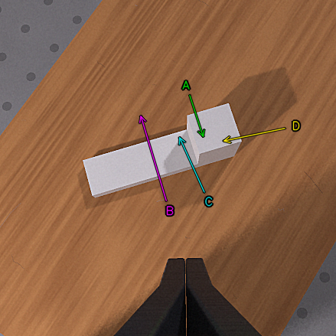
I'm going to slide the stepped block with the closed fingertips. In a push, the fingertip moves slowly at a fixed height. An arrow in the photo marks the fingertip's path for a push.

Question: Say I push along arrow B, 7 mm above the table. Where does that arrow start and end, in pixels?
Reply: From [166, 200] to [140, 116]

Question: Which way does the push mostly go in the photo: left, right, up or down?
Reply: up

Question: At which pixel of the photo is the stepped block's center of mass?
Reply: [181, 148]

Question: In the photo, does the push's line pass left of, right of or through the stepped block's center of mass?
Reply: Left of it

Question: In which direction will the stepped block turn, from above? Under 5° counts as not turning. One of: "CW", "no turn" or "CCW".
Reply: CW
